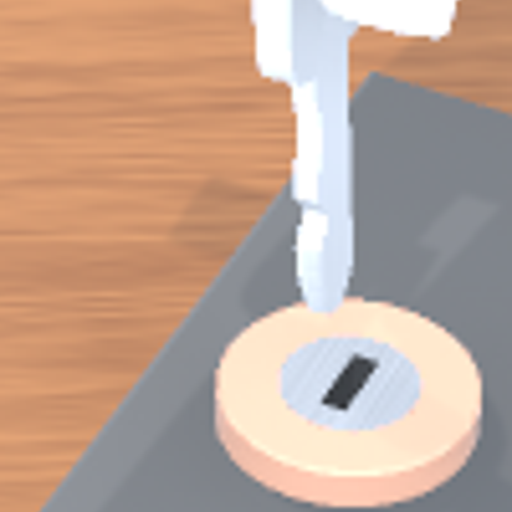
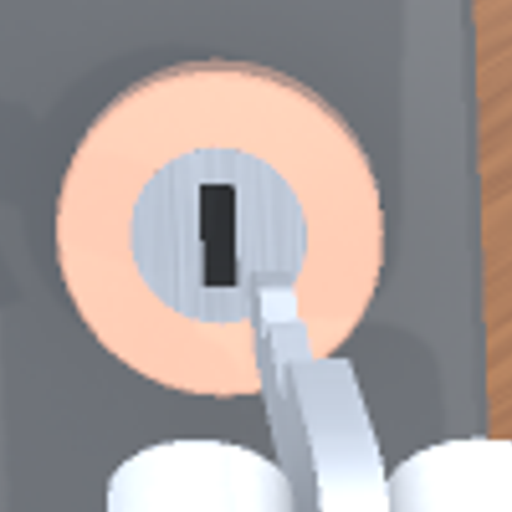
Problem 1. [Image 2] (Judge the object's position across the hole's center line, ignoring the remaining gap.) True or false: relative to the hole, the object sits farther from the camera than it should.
True
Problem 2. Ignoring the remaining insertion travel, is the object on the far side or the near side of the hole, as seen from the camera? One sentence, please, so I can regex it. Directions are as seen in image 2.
It is on the far side.
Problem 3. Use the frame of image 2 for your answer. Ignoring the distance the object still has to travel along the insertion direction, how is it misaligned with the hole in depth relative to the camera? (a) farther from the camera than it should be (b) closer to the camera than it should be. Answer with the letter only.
a
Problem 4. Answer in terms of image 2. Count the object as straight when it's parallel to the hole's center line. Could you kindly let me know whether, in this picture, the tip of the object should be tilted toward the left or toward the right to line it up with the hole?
The tip should be tilted toward the right.
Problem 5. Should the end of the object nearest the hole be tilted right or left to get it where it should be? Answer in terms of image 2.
right
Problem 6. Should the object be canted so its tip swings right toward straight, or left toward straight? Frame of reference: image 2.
Right
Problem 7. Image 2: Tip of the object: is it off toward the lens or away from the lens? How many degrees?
Toward the lens, 4°
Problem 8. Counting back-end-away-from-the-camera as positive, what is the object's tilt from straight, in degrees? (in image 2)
4 degrees
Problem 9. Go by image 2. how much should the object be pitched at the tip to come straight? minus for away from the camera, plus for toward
-4°
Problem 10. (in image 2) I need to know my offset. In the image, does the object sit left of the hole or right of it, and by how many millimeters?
Right of it, 4.0 mm
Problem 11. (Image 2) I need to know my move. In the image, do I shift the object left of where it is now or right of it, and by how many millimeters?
Left of it, 4.0 mm
